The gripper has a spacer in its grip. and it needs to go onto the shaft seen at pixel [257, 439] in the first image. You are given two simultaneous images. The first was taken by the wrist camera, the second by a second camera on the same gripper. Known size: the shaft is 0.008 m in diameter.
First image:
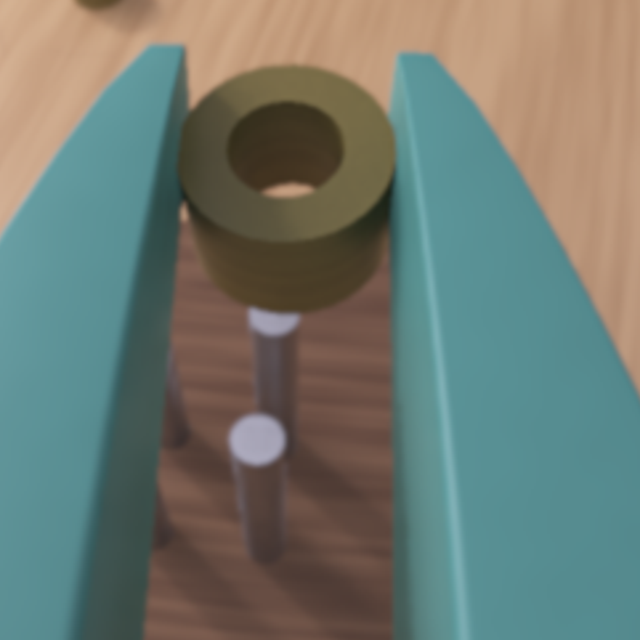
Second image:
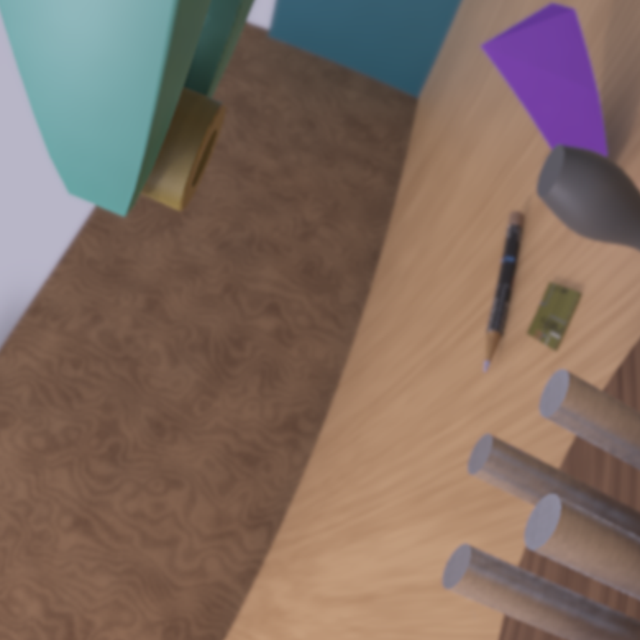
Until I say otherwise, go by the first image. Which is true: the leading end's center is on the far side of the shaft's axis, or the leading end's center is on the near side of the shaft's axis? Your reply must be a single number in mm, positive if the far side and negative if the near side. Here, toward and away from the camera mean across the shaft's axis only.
-7.7
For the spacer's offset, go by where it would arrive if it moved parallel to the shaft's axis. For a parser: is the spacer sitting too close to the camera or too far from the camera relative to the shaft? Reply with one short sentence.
It is too close to the camera.
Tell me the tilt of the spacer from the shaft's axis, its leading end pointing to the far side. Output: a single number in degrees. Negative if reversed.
3
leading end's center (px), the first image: (291, 228)
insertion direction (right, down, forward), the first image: [0.02, 0.68, 0.73]
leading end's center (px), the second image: (204, 158)
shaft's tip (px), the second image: (553, 393)
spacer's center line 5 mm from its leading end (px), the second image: (174, 145)
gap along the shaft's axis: 65.5 mm
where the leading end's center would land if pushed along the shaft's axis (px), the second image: (579, 339)
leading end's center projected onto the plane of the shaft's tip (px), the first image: (291, 486)
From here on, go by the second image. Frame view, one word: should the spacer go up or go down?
down
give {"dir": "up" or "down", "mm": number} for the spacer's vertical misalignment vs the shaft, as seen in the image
{"dir": "up", "mm": 9.0}
